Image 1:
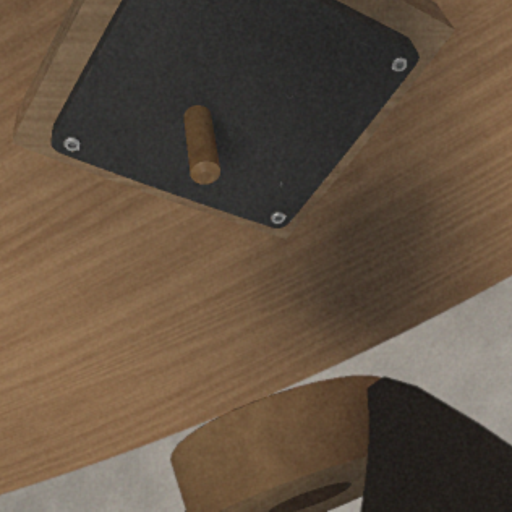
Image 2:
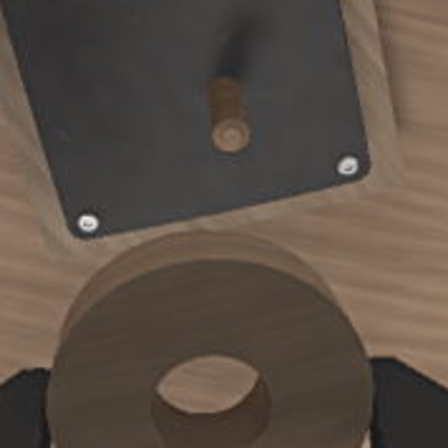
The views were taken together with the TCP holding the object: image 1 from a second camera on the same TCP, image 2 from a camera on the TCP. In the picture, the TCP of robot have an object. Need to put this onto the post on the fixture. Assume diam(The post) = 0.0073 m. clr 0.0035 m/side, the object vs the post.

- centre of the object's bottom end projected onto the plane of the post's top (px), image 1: (229, 156)
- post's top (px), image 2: (231, 138)
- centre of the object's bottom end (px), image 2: (205, 366)
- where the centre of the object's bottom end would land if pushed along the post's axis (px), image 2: (189, 140)
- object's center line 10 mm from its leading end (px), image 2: (209, 397)
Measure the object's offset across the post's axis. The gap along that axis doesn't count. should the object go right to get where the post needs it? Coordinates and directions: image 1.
no
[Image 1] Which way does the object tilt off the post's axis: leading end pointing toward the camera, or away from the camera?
toward
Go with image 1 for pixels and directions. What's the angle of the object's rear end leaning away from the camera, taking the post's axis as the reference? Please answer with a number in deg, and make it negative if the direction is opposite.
12.1
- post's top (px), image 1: (206, 177)
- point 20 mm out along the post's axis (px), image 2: (239, 184)
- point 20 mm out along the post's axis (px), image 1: (215, 237)
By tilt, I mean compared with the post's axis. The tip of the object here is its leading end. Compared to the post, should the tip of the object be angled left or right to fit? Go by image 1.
Right.
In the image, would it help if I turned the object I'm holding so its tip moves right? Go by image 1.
Yes
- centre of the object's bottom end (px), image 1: (282, 428)
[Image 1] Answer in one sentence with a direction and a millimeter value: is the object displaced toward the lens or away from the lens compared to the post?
It is displaced 6 mm toward the lens.
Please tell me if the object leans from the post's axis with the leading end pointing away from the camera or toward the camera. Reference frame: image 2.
away
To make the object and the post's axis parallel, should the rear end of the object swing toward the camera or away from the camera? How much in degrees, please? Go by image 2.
away, 14.7°
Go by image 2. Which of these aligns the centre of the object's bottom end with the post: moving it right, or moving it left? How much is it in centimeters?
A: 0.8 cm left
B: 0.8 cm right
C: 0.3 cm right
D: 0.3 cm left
B
